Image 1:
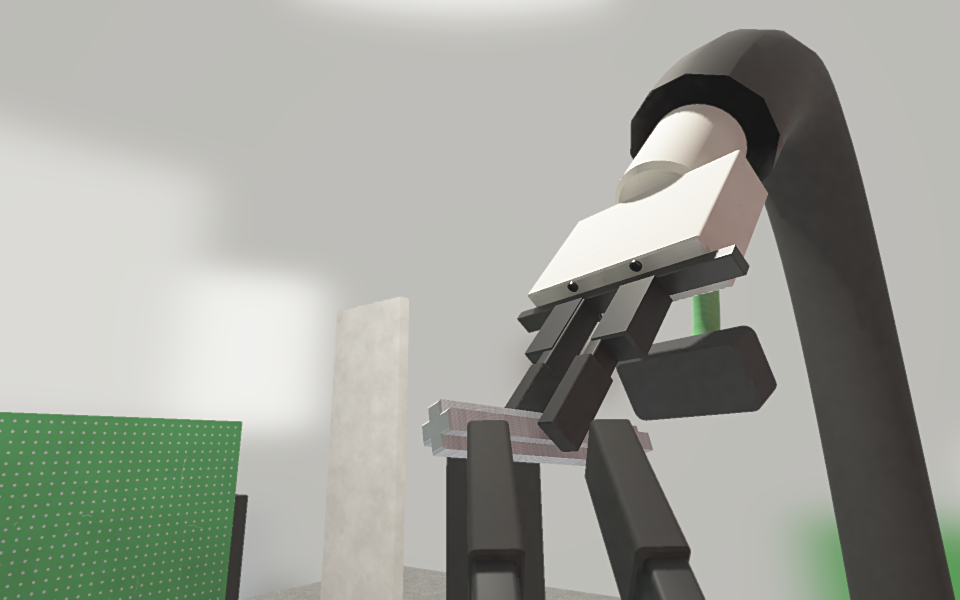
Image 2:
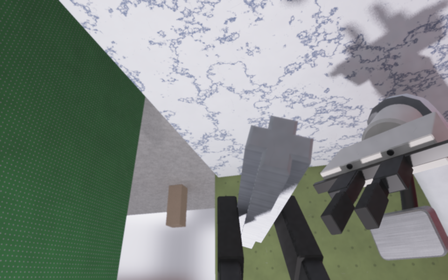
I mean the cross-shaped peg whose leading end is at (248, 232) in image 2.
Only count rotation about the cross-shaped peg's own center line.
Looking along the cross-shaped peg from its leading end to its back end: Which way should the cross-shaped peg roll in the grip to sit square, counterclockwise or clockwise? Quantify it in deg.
clockwise, 16.5°
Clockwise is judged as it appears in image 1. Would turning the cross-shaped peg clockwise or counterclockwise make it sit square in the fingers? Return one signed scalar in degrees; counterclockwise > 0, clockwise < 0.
-16.5
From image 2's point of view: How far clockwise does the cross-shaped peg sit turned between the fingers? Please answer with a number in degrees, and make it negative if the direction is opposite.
16.5
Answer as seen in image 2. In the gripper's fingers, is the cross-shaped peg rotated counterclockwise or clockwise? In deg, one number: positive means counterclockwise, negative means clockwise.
-16.5
